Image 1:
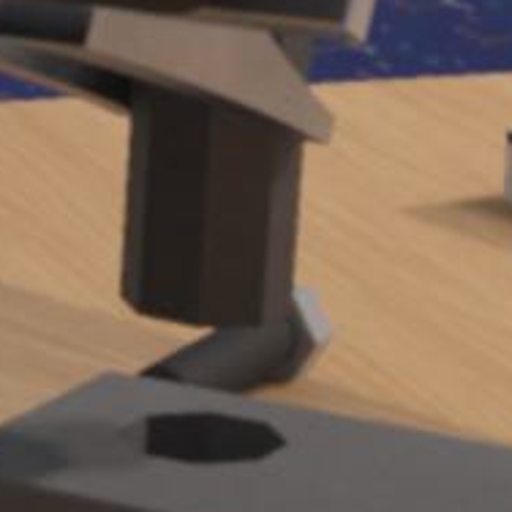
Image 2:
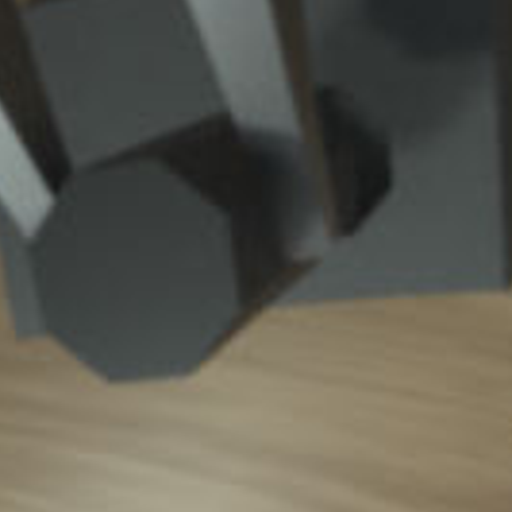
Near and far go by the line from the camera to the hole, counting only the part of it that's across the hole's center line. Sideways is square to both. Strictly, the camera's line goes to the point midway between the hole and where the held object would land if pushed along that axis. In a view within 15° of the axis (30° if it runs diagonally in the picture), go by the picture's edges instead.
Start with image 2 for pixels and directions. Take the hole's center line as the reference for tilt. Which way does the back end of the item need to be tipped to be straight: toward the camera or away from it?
The back end needs to be tipped toward the camera.
